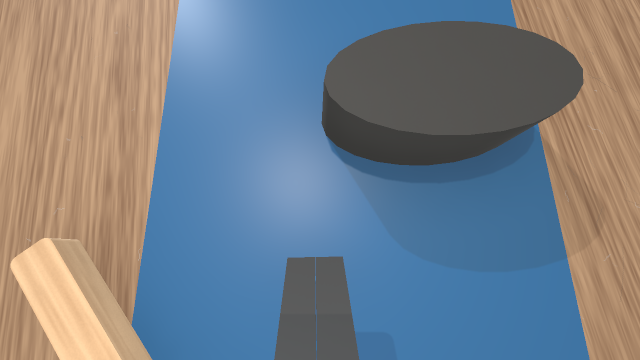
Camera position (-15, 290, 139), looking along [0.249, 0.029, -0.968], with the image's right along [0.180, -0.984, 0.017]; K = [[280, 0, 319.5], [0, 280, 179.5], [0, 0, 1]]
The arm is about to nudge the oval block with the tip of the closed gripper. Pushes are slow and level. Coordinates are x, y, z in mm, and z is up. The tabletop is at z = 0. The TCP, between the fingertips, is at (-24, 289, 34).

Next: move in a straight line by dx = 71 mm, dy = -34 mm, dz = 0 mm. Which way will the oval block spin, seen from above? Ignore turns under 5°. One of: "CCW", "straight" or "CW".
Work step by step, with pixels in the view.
The push goes from (315, 277) to (428, 115).
In the view, it goes mostly up.
The center of mass is at (435, 99). Projected to the push's height, it's at (449, 81).
The push's line passes through the center of mass.
Pushing up, through the center of mass, slides it with almost no turn.
Answer: straight

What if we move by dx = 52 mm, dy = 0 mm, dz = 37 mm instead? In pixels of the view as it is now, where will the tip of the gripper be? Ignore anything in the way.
(350, 91)

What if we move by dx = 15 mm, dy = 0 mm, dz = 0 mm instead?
(323, 234)
